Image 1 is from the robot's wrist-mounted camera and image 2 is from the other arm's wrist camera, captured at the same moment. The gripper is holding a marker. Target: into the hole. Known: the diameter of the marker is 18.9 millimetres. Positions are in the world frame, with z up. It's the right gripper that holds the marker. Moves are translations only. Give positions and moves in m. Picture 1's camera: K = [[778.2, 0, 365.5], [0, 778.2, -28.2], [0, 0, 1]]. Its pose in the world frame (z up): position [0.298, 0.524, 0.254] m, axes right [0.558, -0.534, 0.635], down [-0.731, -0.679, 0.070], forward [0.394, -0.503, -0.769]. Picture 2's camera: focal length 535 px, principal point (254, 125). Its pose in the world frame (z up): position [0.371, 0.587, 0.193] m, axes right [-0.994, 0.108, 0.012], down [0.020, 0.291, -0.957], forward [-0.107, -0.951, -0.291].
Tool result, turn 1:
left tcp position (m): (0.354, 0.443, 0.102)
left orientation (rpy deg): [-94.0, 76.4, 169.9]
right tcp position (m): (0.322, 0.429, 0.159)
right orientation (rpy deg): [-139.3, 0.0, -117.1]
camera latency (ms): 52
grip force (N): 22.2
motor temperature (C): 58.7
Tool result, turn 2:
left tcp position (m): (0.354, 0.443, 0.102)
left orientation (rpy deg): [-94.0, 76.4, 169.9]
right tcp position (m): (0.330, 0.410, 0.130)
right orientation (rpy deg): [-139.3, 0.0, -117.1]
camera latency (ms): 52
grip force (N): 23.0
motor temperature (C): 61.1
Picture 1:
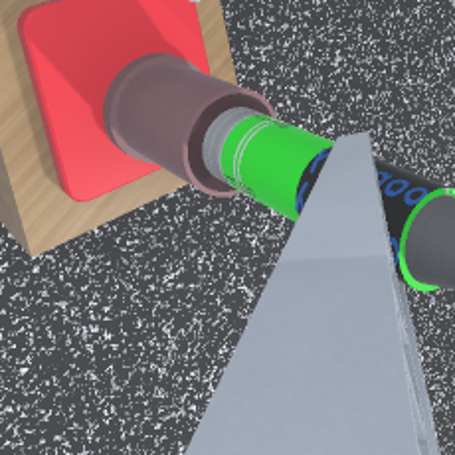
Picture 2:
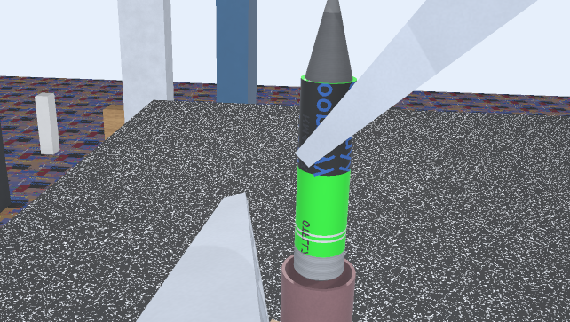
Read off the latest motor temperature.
61.1 C

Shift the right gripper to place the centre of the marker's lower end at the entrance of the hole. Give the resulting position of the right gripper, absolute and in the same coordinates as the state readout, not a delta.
(0.330, 0.410, 0.129)
